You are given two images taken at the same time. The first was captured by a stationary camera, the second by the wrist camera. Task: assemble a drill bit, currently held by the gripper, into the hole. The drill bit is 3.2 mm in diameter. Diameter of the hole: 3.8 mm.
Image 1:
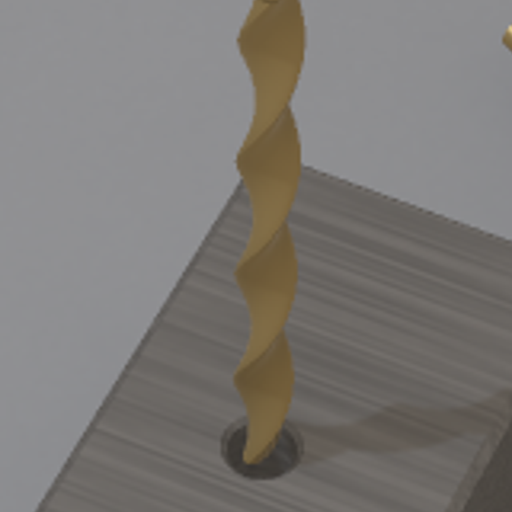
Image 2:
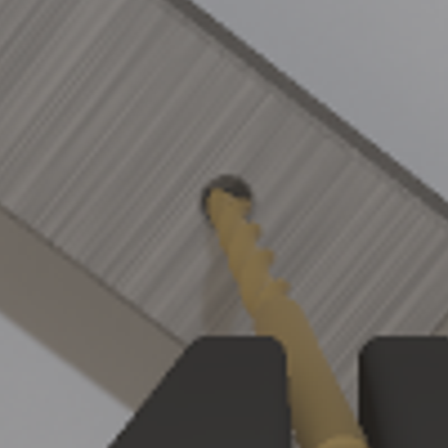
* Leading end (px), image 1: [261, 444]
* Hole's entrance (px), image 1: [262, 446]
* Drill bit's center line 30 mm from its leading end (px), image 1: [271, 34]
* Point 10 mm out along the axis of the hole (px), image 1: [266, 330]
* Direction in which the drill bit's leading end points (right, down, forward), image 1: [0.03, 0.57, 0.82]
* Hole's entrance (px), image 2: [227, 203]
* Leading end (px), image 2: [227, 204]
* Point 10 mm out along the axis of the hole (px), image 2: [231, 232]
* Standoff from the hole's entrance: 0.2 mm
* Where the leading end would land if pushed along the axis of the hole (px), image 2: [227, 203]
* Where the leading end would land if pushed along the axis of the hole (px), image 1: [261, 446]
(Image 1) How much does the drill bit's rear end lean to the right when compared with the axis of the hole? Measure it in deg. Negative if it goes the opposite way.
-0.4
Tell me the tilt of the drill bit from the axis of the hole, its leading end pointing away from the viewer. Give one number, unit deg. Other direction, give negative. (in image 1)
-3.4
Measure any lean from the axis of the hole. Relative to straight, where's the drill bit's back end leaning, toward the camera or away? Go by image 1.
It's leaning away from the camera.
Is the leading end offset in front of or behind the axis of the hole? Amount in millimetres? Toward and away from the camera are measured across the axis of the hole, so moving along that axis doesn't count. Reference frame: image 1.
0.0 mm
